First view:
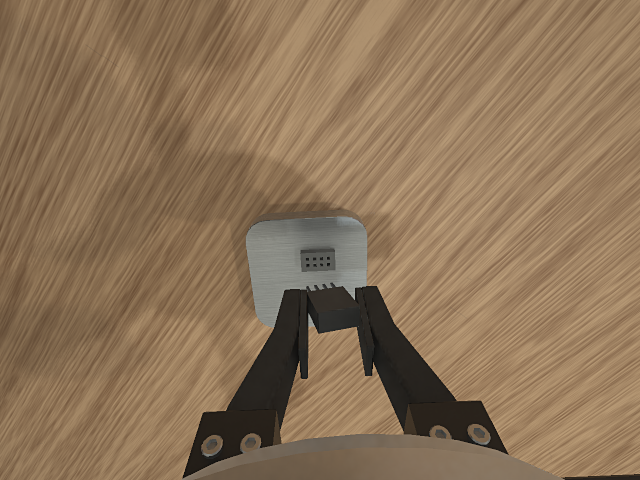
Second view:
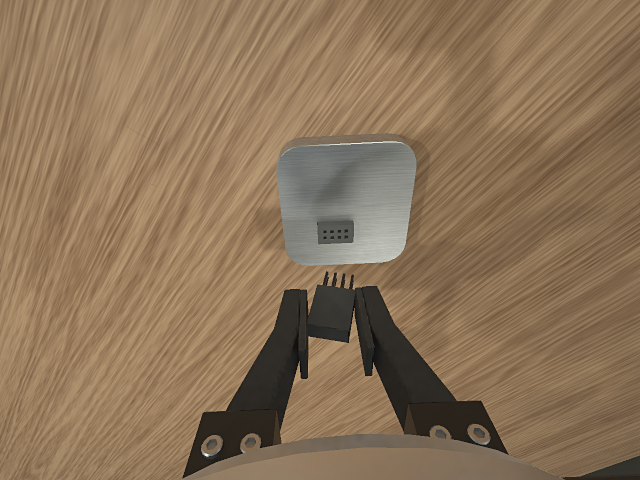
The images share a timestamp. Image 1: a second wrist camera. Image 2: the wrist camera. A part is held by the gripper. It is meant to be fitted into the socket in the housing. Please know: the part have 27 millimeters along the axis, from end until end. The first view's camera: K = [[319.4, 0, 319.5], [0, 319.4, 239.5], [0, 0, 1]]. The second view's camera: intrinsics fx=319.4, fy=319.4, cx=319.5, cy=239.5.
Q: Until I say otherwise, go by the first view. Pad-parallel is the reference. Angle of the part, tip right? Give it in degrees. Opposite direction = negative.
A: -14

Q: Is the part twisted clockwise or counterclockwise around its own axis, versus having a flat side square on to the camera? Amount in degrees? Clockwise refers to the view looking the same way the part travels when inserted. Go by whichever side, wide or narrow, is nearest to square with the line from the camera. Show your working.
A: Across its tip, its midline runs from (306, 291) to (332, 287)
Square to the camera, that would run from (308, 297) to (331, 281)
So it's rolled about 27° clockwise
Final answer: 27° clockwise

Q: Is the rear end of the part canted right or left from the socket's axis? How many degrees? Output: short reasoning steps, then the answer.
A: Tip at (319, 289)
20 mm back along its center line: (333, 310)
If it were straight, that would be at (320, 318)
The difference has a component of 12.9 px right
At about 2.75 px/mm, that's 12.9 / 2.75 = 4.7 mm
Its rear end leans asin(4.7 / 20) = 14° that way, so its tip points left
Final answer: 14° right

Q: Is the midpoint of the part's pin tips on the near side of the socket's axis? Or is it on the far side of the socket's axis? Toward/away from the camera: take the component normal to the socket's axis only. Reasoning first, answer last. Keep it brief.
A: The first view: tip at (319, 289), socket at (318, 262)
The second view: tip at (339, 276), socket at (335, 234)
Let g be the gap along the axis, d the offset away from the first view's camera, and s the offset to the right in the first view
s ≈ 0.3 mm
In the first view it looks 11.5 mm out along the axis: 0.44 g + 0.9 d = 11.5
In the second view it looks 17.4 mm out along the axis: 0.56 g - 0.82 d - 0.09 s = 17.4
Solving: g = 29.0 mm, d = -1.4 mm
Final answer: Near side

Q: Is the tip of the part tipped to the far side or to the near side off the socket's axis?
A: Far side

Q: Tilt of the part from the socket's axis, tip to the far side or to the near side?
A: Far side
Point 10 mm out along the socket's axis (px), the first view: (318, 271)
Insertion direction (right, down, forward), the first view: [-0.02, -0.38, 0.92]
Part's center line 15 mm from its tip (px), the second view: (333, 306)
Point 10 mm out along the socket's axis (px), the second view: (337, 246)
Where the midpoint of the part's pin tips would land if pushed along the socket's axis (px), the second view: (335, 237)
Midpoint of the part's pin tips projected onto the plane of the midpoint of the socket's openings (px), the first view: (318, 259)

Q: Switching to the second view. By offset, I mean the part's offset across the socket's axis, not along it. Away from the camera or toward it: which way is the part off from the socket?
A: away

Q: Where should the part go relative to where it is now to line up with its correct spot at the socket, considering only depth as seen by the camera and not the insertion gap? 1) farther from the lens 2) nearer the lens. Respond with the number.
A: 2

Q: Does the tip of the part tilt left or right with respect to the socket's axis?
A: Right

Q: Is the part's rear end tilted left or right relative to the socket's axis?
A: Left
